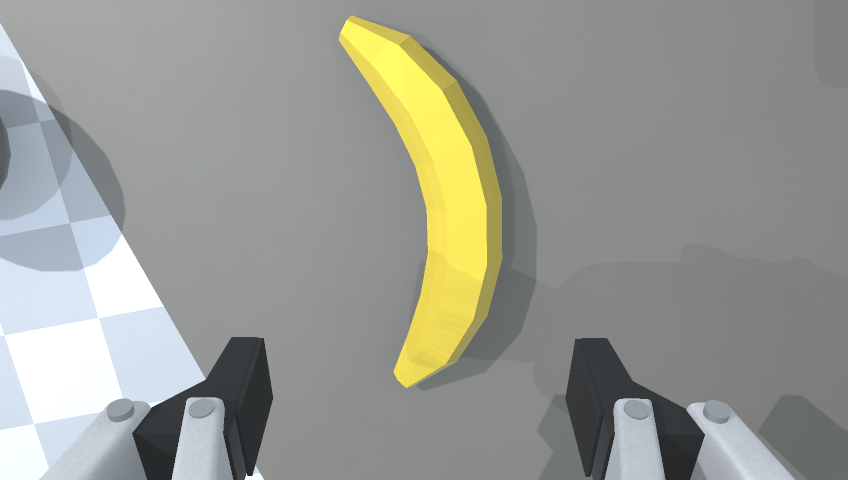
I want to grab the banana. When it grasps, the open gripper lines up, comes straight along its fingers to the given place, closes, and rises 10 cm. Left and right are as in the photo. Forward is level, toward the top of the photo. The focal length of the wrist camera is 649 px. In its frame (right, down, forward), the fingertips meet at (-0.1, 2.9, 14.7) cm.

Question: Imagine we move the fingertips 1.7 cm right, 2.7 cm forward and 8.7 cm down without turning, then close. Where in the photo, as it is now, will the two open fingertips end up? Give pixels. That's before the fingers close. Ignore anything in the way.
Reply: (371, 198) and (566, 199)

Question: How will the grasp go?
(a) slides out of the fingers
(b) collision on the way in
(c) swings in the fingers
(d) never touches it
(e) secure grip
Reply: e
